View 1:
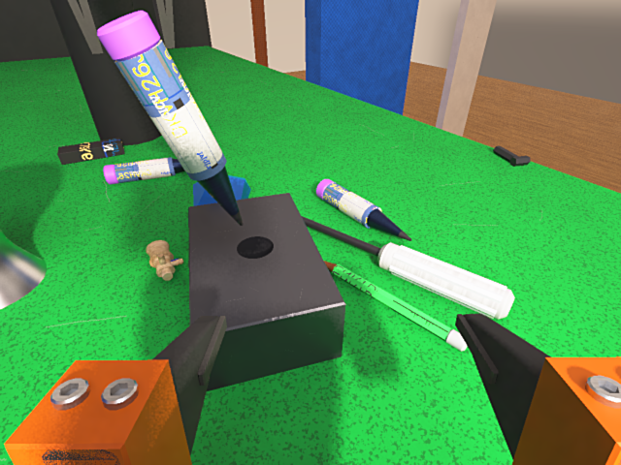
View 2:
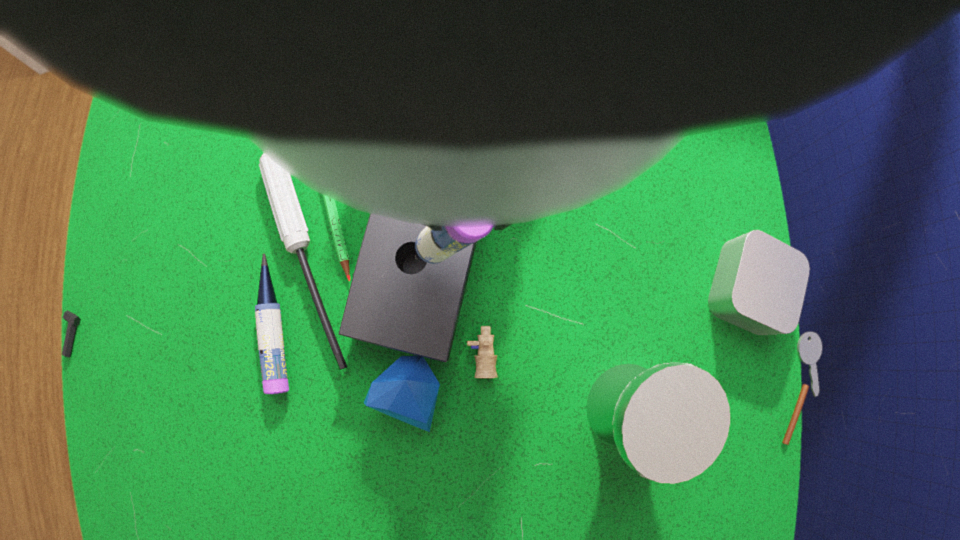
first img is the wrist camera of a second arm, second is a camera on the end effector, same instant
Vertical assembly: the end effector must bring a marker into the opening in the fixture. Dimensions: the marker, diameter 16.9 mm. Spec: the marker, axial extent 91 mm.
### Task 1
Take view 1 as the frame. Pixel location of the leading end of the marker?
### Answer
[241, 224]
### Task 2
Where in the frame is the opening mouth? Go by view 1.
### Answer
[255, 247]
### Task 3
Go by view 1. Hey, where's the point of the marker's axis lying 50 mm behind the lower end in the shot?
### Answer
[188, 135]
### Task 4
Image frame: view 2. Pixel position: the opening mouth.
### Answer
[411, 257]
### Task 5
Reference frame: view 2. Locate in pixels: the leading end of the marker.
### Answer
[416, 258]
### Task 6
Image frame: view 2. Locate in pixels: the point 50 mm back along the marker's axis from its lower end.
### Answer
[442, 238]
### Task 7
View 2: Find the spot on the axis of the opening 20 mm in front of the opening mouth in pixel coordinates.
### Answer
[406, 251]
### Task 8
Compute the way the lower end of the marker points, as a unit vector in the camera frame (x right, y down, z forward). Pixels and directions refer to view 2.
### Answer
[-0.34, 0.14, 0.93]
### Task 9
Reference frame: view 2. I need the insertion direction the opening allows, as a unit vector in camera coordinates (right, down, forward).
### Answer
[-0.02, 0.15, 0.99]
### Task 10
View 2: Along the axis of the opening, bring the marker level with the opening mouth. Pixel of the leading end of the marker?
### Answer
[419, 262]
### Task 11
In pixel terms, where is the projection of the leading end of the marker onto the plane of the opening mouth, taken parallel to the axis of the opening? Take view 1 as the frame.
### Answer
[244, 247]
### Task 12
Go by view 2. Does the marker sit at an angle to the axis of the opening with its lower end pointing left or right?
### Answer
left
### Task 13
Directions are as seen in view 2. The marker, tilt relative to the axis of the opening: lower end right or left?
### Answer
left
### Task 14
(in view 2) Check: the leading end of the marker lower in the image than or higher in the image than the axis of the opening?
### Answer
lower
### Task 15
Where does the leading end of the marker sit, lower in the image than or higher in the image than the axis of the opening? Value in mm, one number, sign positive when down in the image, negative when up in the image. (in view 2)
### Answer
+3
